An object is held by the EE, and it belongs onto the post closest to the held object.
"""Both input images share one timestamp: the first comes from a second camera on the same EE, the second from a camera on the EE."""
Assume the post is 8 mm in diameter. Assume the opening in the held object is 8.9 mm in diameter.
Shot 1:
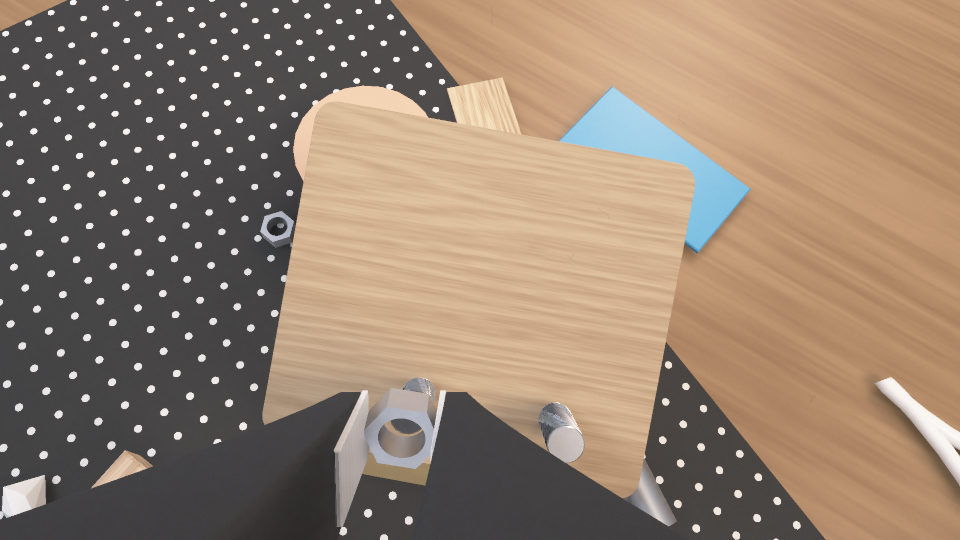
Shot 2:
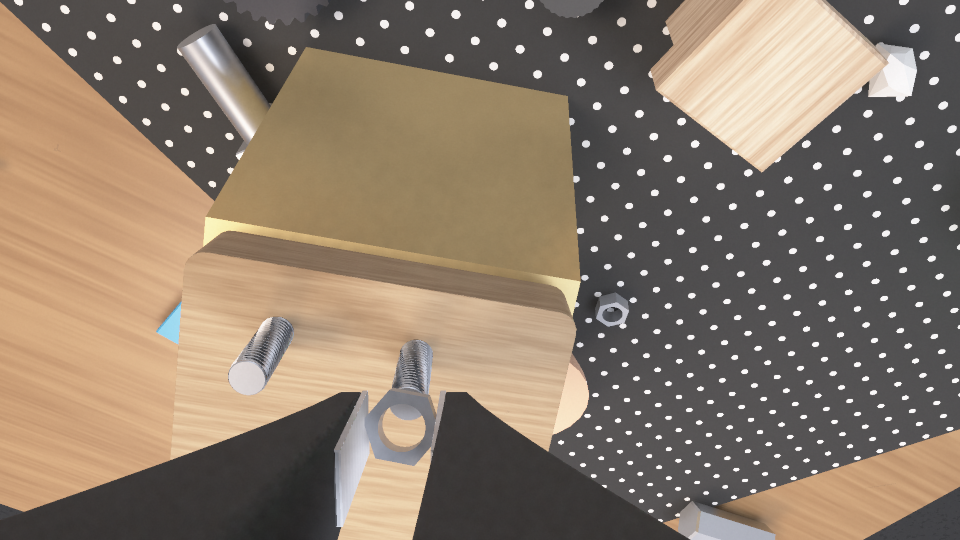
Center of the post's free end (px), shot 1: (408, 415)
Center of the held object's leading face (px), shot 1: (405, 417)
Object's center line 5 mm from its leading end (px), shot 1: (402, 432)
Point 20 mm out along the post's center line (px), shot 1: (396, 439)
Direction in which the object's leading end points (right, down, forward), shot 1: [0.00, -0.39, 0.92]
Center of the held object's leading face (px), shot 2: (405, 423)
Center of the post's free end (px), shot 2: (407, 404)
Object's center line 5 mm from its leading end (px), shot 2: (402, 426)
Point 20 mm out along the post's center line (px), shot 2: (398, 456)
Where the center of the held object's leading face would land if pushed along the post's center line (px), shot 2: (407, 408)
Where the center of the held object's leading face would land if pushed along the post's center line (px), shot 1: (408, 411)

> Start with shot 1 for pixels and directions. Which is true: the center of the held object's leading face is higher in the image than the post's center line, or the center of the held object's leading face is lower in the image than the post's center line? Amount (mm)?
Higher, 1.0 mm

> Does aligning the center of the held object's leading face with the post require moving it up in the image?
No

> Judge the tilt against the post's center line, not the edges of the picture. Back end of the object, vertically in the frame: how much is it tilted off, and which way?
22°, down
